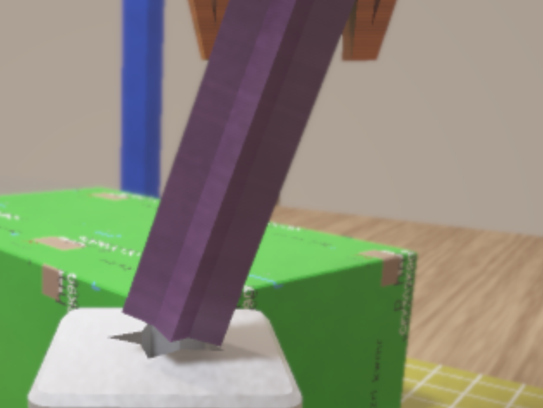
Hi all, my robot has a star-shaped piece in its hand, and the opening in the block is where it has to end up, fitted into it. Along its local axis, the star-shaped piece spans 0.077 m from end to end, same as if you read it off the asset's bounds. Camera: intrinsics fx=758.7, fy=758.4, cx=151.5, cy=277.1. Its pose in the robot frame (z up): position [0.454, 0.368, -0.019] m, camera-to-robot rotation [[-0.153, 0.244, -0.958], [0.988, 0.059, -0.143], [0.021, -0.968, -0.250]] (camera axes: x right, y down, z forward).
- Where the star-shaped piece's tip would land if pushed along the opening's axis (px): (171, 347)
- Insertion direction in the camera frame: [0.00, 0.97, 0.25]
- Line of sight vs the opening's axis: 71°
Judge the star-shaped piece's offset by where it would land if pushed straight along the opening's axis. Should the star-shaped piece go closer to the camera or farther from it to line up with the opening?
Farther
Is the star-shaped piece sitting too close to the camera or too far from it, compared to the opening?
Too close
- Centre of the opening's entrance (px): (169, 337)
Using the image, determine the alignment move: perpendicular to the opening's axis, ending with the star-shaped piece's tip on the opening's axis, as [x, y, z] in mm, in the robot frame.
[-5.1, -1.0, 0.0]
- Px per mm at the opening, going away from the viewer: 1.7
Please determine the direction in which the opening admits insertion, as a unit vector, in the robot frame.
[0.00, 0.02, -1.00]
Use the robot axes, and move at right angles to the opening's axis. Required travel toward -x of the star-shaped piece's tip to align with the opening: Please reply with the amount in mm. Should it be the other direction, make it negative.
+5.1
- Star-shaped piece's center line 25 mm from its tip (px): (219, 194)
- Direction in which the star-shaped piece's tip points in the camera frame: [-0.32, 0.91, 0.25]
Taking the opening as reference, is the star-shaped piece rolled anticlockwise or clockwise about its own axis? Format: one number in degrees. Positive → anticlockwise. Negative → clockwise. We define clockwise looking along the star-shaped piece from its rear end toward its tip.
+16
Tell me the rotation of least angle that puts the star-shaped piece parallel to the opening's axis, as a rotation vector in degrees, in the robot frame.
[19, 2, 0]
